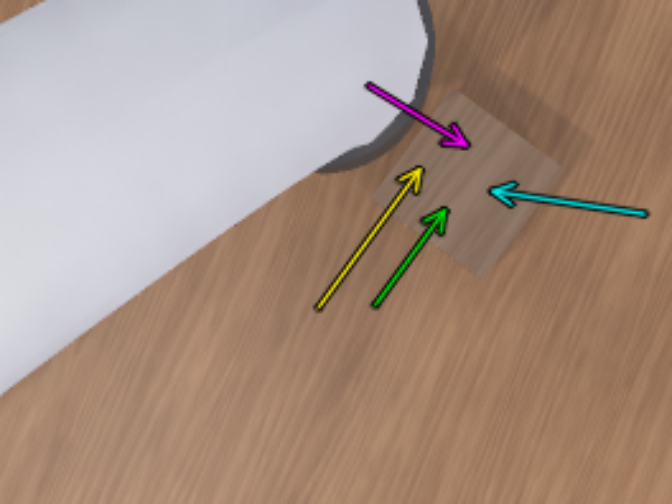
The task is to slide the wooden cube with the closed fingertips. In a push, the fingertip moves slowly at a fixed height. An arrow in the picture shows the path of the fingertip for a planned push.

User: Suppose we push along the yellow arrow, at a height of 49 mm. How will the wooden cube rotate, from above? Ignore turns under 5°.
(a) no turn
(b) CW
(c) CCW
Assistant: b
